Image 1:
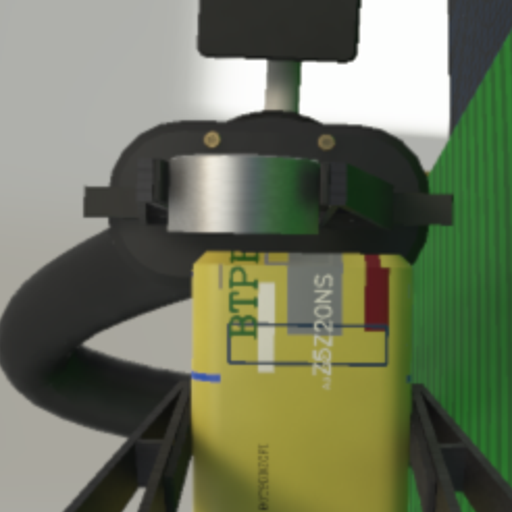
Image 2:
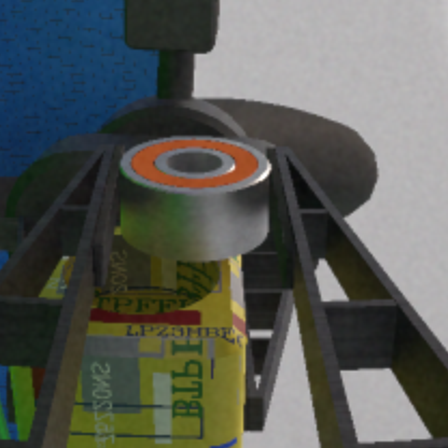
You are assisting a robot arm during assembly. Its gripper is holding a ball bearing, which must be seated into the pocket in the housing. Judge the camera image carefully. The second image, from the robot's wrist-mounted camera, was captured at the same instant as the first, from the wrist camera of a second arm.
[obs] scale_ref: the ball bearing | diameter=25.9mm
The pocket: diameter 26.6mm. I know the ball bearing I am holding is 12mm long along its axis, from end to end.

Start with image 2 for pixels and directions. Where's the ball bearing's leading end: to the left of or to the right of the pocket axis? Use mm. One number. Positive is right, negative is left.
9.1
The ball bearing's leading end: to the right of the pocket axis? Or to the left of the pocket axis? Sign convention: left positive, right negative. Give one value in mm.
-9.1
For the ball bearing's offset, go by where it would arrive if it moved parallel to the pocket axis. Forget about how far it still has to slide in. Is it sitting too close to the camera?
No
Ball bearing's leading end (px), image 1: [243, 232]
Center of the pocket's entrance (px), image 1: [294, 255]
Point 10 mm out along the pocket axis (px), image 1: [295, 200]
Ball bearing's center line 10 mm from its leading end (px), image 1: [244, 174]
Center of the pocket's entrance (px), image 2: [141, 270]
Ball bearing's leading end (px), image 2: [194, 227]
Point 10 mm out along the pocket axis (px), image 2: [140, 219]
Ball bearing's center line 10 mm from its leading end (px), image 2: [194, 175]
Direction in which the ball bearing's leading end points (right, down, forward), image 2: [-0.03, 0.98, 0.20]
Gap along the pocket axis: 3.5 mm
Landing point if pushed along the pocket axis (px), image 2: [194, 244]
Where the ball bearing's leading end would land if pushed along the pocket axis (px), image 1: [242, 253]
